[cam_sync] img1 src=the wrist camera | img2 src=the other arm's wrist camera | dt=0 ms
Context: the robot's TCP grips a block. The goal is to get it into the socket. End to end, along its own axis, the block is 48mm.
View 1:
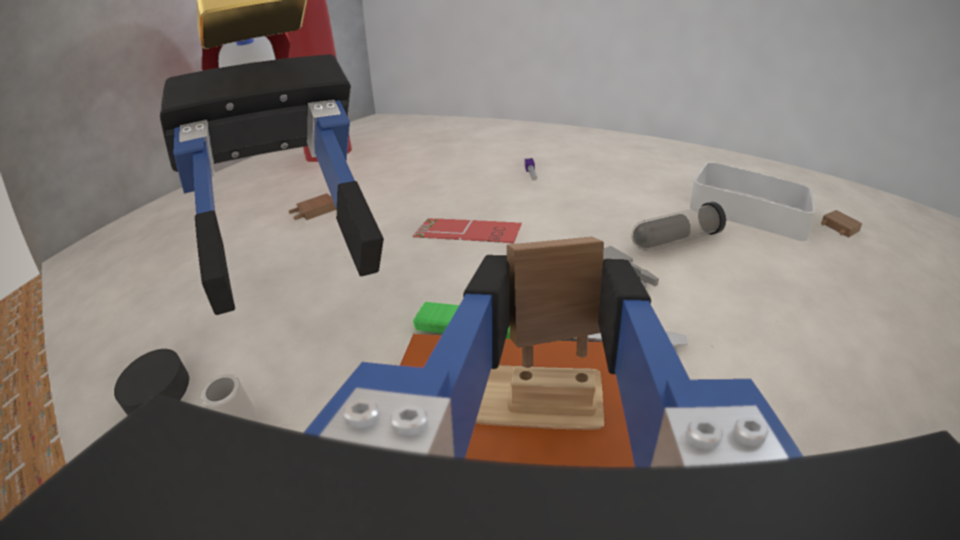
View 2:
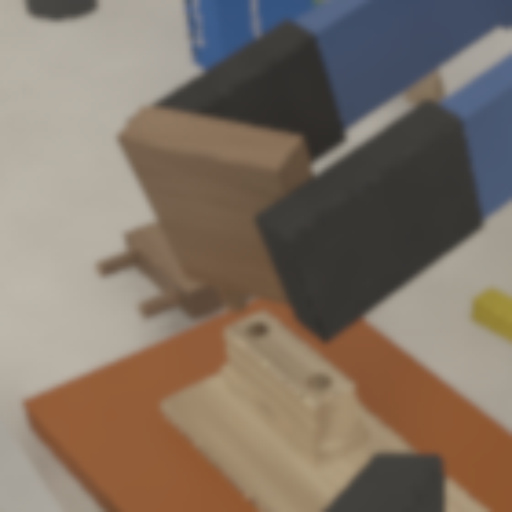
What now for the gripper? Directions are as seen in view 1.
Tilt the block's top 15° to the near side, pivoting on its lower end. Turn it 23° clockwise, as seen from its top. Then guide it straight in.
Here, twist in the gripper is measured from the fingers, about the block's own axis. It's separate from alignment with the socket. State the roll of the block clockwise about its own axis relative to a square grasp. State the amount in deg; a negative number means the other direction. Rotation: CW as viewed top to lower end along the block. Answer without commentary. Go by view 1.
-23
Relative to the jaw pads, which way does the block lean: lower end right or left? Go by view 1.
Right
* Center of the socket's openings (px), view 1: (553, 376)
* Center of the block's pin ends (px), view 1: (555, 360)
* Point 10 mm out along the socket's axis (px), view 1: (554, 359)
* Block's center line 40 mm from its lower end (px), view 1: (556, 264)
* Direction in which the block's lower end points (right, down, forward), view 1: [0.05, 0.96, 0.28]
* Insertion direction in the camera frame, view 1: [0.06, 0.85, 0.53]
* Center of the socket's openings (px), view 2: (287, 355)
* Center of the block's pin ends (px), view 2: (284, 319)
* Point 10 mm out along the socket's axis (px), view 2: (283, 317)
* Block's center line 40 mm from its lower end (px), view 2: (222, 172)
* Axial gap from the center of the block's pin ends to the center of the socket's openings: 9.3 mm
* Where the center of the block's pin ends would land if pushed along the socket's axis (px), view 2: (287, 354)
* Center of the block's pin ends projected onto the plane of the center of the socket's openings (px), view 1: (554, 377)
